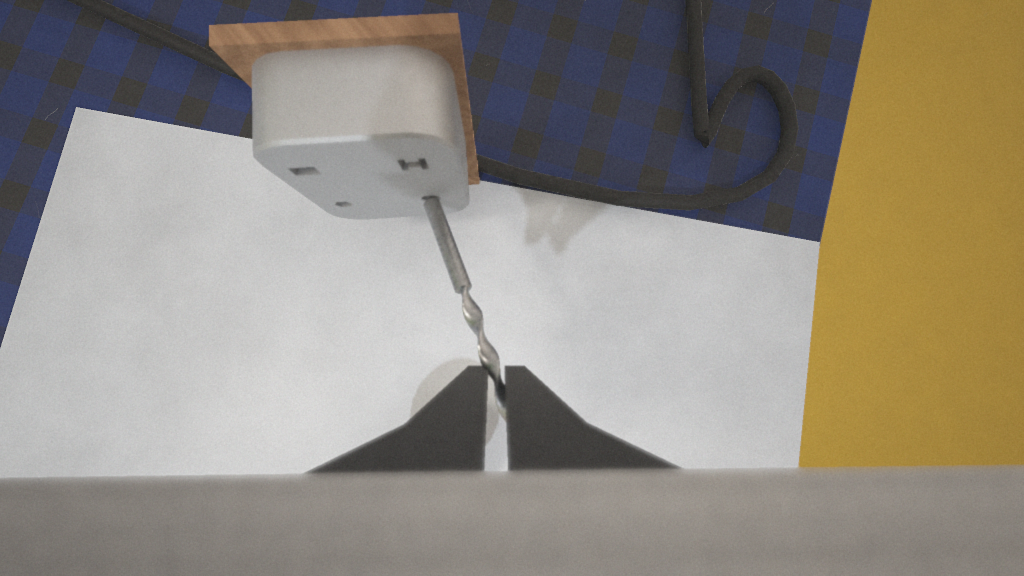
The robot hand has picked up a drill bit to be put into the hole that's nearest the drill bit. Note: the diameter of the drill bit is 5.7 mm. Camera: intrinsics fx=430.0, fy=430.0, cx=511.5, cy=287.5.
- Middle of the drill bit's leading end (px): (431, 201)
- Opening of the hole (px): (430, 198)
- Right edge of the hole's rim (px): (439, 198)
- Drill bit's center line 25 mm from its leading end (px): (454, 265)
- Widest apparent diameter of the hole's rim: 18 px
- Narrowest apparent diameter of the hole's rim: 6 px
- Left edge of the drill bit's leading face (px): (424, 203)
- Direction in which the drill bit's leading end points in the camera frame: [-0.36, -0.87, 0.32]
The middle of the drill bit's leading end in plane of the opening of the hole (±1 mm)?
Yes
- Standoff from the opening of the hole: 1.0 mm
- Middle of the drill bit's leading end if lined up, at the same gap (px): (430, 201)
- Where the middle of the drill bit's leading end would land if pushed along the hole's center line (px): (430, 198)
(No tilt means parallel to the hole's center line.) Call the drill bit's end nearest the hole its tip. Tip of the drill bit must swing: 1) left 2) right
2
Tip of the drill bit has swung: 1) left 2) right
1
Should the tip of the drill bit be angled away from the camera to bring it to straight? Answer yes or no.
no
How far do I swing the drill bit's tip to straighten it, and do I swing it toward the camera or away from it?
16°, toward the camera
